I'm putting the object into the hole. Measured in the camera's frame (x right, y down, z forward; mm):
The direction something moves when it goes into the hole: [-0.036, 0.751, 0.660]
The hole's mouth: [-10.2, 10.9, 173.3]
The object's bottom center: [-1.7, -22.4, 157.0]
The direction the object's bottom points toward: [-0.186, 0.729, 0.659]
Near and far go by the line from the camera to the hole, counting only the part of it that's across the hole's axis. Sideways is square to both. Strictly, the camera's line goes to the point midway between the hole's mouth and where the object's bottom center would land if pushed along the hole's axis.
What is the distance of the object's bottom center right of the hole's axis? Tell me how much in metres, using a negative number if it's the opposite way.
0.0073
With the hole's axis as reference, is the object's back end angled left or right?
Right
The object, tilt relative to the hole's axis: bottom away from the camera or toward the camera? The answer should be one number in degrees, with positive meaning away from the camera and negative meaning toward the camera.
1
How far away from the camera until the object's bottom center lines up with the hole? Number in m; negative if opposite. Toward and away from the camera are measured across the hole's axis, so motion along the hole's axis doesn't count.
-0.0096
